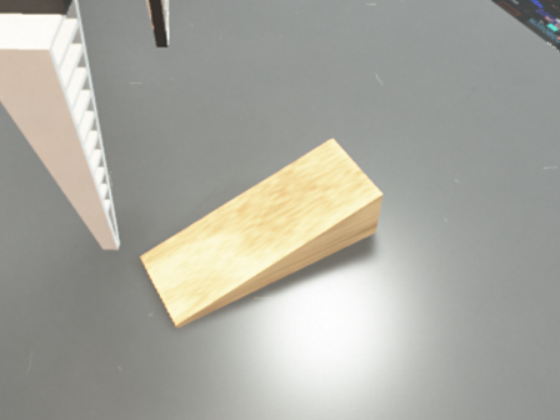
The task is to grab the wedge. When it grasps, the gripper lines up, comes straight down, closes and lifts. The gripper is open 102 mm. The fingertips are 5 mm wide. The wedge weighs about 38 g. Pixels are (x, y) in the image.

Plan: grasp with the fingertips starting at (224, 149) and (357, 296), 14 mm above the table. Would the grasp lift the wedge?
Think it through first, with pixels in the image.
Way in: clear.
The fingers overlap it by 6 mm from their tips.
Width at the pads: 39 mm
Once gripped, the pads press on it about 5° from head-on.
Weight: about 38 g
Center of mass: (285, 222), 1 mm horizontally from the middle of where it's gripped
The pads can hold that.
Answer: Yes.
